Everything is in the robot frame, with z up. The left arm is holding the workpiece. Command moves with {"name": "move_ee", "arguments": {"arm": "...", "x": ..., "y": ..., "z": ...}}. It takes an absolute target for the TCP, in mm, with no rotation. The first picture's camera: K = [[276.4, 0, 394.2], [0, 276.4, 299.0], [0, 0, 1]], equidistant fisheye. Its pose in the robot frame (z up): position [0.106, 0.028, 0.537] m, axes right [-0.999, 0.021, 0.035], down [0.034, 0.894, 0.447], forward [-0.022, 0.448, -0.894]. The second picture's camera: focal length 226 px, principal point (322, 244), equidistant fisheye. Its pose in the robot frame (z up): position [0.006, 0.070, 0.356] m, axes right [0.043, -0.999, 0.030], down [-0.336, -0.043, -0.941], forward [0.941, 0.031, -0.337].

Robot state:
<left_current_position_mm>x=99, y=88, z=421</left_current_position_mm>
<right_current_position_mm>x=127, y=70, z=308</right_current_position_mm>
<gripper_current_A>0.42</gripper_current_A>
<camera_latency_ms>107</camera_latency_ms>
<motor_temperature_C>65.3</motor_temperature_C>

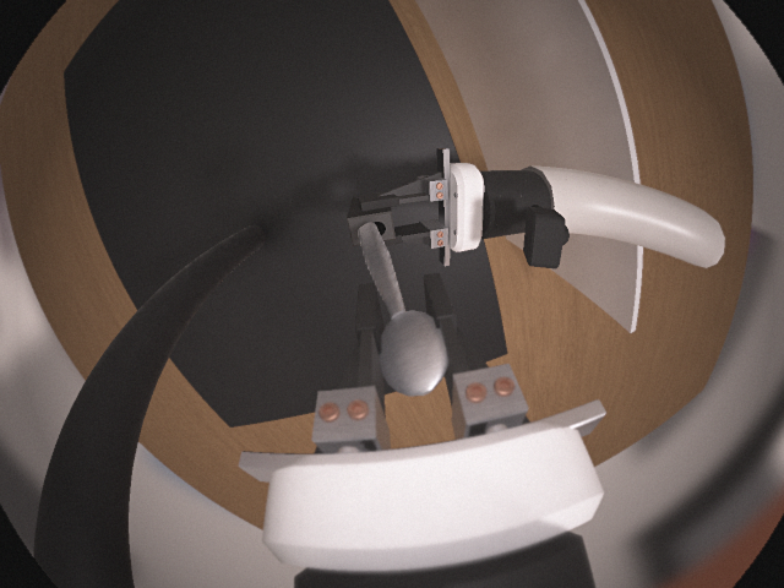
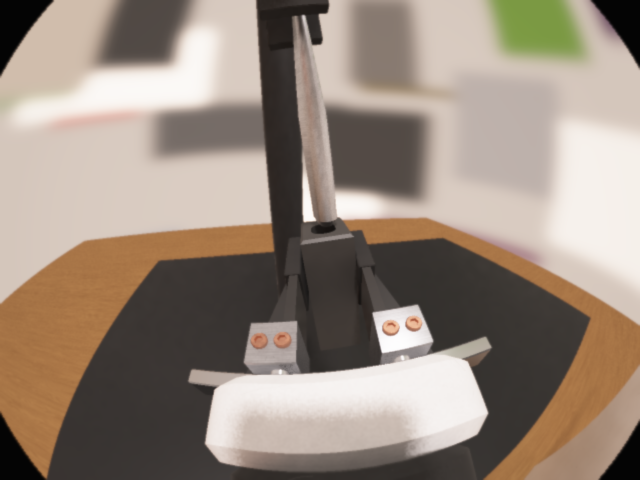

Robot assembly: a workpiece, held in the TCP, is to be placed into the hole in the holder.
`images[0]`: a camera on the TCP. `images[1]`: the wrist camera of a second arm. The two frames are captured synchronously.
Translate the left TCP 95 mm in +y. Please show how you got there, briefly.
Now at x=99, y=88, z=421
Move by x=0, y=95, z=0
x: 99 + 0 = 99
y: 88 + 95 = 183
z: 421 + 0 = 421
Answer: {"name": "move_ee", "arguments": {"arm": "left", "x": 99, "y": 183, "z": 421}}
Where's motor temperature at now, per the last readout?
65.3 C
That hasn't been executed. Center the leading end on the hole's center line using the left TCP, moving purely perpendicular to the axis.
{"name": "move_ee", "arguments": {"arm": "left", "x": 93, "y": 89, "z": 421}}
